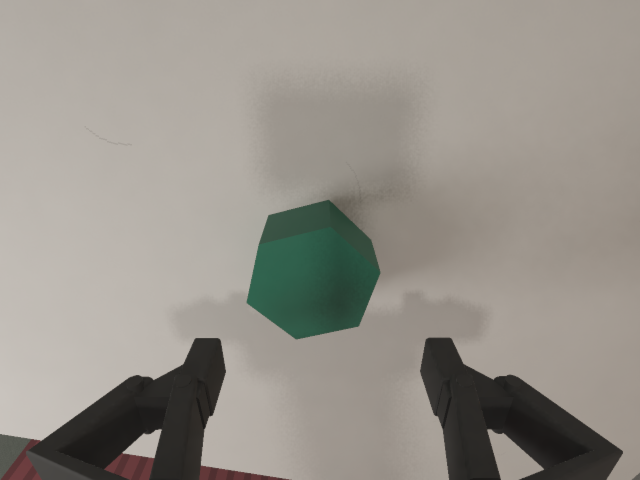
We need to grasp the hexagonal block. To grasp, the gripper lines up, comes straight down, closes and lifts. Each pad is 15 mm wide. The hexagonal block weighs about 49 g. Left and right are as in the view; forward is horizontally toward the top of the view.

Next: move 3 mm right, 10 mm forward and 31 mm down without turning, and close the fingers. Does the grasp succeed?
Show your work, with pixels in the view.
Open fingertips: [244, 285] and [413, 285]
Their height above the table: 14 mm
Way in: clear.
The fingers overlap it by 14 mm from their tips.
Width at the pads: 50 mm
Once gripped, the pads press on it about 5° from head-on.
Weight: about 49 g
Center of mass: [312, 269], 8 mm horizontally from the middle of where it's gripped
The pads can hold that.
Answer: Yes

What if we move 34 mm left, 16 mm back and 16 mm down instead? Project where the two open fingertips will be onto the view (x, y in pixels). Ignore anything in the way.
[160, 356] and [330, 356]

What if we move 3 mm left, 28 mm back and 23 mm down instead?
[235, 363] and [394, 363]
